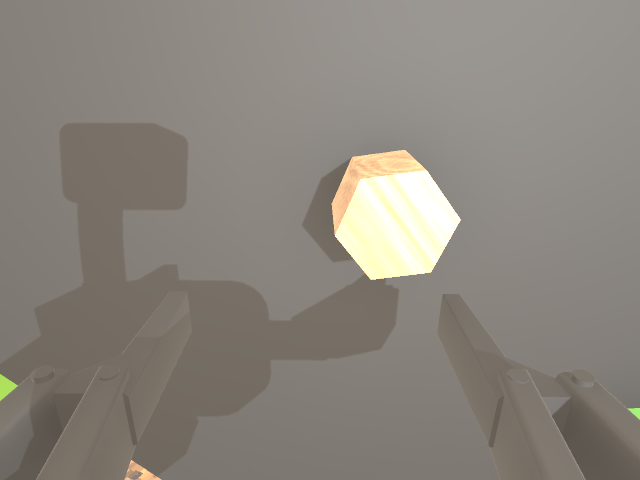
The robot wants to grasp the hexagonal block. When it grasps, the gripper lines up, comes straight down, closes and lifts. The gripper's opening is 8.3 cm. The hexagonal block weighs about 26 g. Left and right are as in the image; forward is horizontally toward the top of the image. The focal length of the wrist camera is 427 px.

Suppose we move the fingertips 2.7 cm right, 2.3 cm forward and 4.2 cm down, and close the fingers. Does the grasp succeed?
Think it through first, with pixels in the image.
Open fingertips: (279, 207) and (484, 209)
Their height above the table: 0.8 cm
Way in: clear.
The fingers overlap it by 2.9 cm from their tips.
Width at the pads: 4.1 cm
Once gripped, the pads press on it head-on.
Weight: about 26 g
Center of mass: (389, 210), 0.3 cm horizontally from the middle of where it's gripped
The pads can hold that.
Answer: Yes

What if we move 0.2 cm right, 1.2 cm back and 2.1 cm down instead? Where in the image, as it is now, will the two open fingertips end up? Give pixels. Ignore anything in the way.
(213, 309) and (427, 311)

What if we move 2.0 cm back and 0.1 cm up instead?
(195, 362) and (434, 364)
